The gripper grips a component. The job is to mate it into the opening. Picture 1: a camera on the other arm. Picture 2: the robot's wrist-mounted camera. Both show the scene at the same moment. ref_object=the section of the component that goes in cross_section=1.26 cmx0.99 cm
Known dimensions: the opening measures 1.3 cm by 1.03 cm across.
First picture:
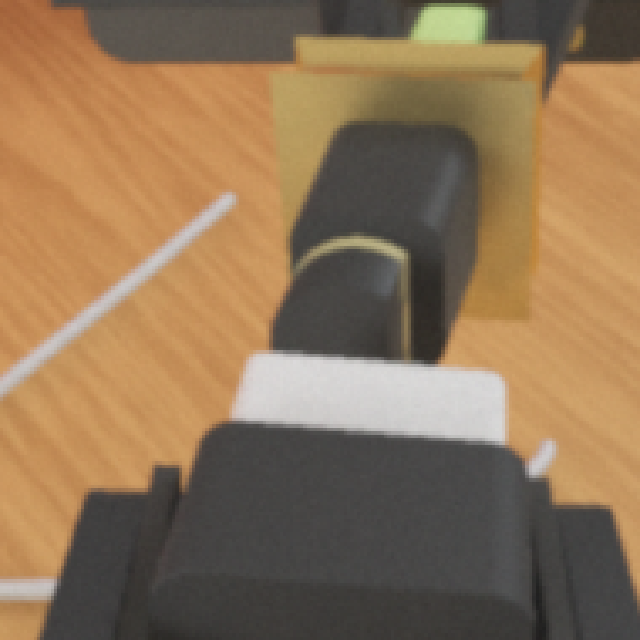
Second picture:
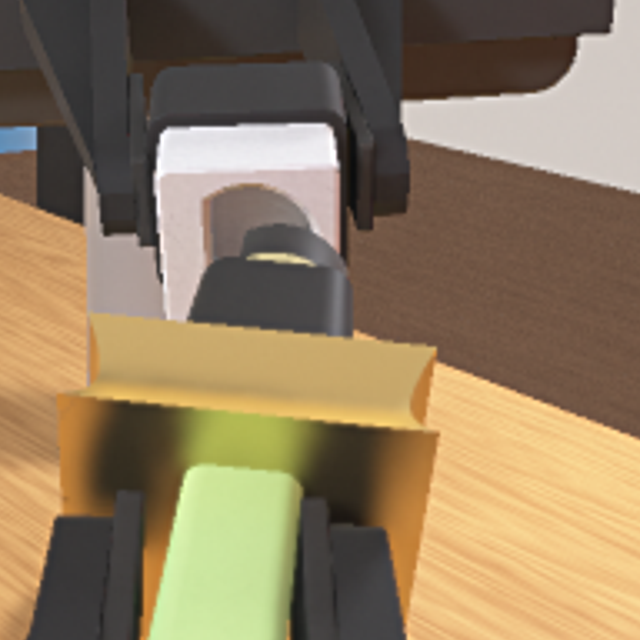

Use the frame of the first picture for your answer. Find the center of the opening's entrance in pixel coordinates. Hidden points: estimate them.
(371, 462)
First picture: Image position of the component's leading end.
(345, 353)
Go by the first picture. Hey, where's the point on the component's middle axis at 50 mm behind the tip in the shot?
(437, 117)
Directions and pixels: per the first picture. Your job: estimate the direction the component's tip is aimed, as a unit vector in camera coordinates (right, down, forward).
[-0.14, 0.52, -0.84]
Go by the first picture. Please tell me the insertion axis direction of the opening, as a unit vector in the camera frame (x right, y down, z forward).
[-0.04, 0.55, -0.83]
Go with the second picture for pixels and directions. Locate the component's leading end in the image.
(281, 282)
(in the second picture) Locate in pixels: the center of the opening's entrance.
(250, 250)
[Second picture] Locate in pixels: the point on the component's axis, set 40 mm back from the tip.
(235, 578)
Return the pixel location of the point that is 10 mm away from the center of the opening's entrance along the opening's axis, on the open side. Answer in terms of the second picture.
(250, 300)
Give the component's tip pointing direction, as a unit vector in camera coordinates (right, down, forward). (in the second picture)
[0.08, -0.60, 0.80]
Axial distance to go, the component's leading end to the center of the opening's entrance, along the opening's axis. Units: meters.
0.0107 m
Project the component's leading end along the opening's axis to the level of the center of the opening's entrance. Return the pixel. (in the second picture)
(279, 229)
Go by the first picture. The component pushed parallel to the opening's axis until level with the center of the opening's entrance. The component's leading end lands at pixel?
(331, 434)
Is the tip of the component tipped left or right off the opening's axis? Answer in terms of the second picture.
right
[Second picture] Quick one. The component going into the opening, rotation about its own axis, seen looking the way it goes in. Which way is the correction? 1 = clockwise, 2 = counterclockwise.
2
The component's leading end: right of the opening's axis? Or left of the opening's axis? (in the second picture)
right
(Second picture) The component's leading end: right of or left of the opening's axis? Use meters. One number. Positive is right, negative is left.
+0.0029
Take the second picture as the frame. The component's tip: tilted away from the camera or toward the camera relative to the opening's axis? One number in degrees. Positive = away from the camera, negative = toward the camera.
-1.0
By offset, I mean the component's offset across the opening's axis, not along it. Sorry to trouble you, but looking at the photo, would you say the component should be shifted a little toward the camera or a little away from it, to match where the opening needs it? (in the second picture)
away
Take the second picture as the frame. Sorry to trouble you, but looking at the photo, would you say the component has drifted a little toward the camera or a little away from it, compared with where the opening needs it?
toward
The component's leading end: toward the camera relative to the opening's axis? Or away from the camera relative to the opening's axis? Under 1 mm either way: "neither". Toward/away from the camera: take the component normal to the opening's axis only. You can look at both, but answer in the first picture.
toward
